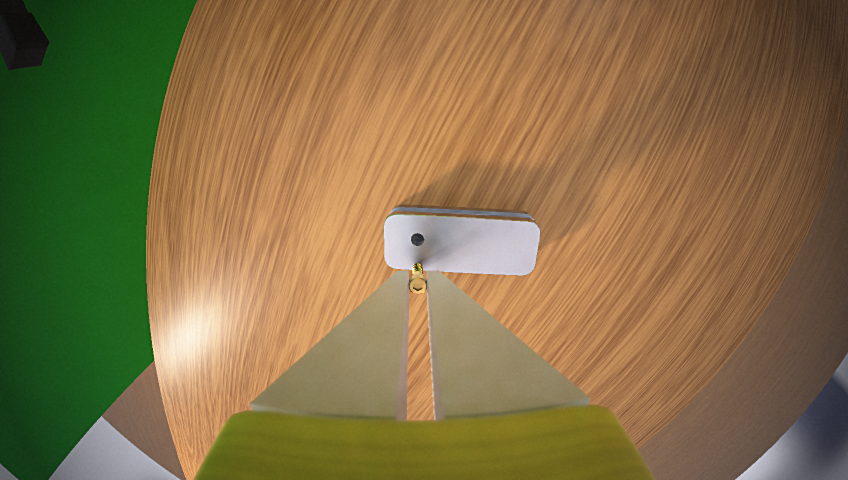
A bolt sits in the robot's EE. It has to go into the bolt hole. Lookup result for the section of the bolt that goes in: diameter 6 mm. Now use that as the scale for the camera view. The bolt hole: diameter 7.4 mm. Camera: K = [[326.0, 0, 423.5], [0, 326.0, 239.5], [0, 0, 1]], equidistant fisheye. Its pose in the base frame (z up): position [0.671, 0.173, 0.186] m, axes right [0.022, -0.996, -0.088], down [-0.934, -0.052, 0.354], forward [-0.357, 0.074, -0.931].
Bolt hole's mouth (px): (417, 239)
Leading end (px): (417, 267)
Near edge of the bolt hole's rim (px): (419, 233)
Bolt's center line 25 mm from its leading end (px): (417, 286)
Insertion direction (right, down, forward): [0.09, -0.35, 0.93]
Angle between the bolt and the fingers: 0°
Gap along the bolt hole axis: 1 mm
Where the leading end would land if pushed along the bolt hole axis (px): (417, 267)
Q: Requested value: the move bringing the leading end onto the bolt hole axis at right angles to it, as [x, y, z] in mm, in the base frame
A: [16.7, 0.4, 0.0]
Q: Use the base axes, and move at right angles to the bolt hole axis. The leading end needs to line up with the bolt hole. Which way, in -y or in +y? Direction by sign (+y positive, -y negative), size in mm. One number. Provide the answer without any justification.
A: 0
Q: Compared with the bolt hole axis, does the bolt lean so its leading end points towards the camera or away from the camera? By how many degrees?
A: Away, 6°
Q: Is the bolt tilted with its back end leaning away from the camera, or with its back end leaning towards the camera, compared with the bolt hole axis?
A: Towards
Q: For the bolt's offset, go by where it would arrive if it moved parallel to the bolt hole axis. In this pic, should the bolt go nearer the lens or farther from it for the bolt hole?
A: Nearer
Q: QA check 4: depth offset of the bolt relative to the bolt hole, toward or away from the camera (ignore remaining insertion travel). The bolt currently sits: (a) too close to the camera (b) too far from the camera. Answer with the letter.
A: b
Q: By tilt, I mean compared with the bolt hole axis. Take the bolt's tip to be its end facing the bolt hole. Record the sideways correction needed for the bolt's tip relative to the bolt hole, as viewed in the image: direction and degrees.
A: Right, 5°
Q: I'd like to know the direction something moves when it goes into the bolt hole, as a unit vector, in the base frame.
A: [0.00, 0.00, -1.00]
